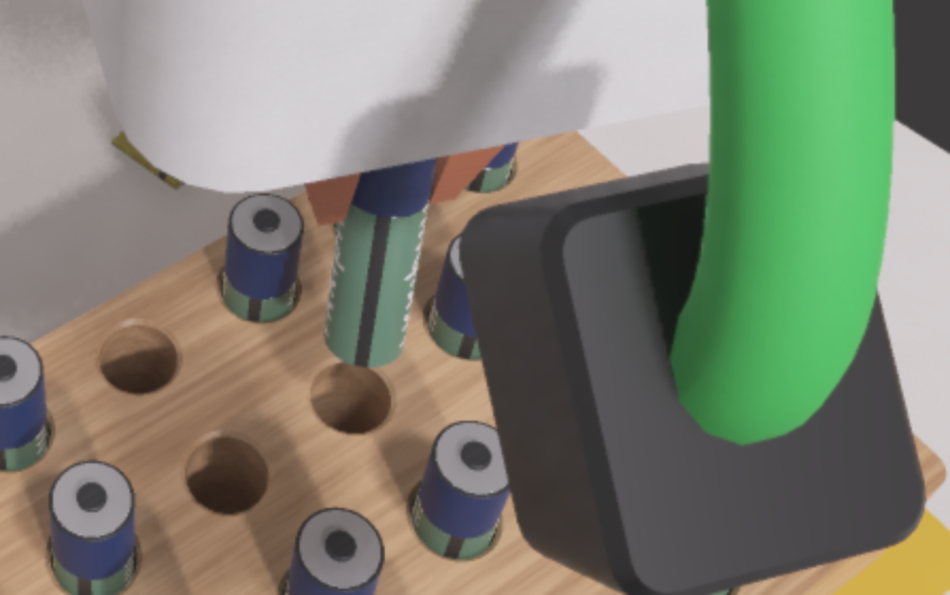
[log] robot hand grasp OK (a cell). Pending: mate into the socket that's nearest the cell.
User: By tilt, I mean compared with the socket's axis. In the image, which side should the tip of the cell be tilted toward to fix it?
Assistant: Left

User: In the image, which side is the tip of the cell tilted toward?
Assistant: Right

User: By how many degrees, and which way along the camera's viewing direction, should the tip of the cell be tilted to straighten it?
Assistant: 13° away from the camera

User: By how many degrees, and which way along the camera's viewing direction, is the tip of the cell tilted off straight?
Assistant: 13° toward the camera

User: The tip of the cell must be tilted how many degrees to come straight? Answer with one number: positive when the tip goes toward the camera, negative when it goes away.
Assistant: -13°
